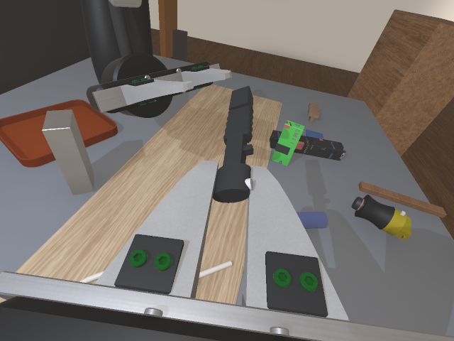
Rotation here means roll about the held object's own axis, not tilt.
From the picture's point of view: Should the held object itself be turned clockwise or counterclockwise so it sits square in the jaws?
clockwise

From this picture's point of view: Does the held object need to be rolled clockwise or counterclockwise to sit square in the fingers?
clockwise
